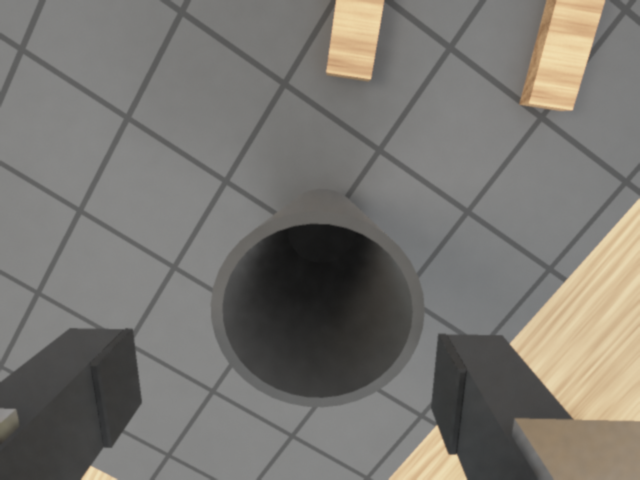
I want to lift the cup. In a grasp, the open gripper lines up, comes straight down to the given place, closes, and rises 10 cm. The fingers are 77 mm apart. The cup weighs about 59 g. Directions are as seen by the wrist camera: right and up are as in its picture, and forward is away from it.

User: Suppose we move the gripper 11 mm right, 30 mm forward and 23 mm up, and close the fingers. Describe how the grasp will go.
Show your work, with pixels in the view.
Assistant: Open fingertips: (210, 270) and (440, 273)
Their height above the table: 90 mm
Way in: clear.
The fingers overlap it by 19 mm from their tips.
Width at the pads: 61 mm
Once gripped, the pads press on it about 5° from head-on.
Weight: about 59 g
Center of mass: (320, 258), 8 mm horizontally from the middle of where it's gripped
The pads can hold that.
Answer: It's held firmly, and lifts cleanly.

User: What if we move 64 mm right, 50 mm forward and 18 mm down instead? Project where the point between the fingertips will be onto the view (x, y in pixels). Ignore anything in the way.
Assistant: (464, 374)

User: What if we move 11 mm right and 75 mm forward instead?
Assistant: (324, 315)

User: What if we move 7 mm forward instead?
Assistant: (287, 360)
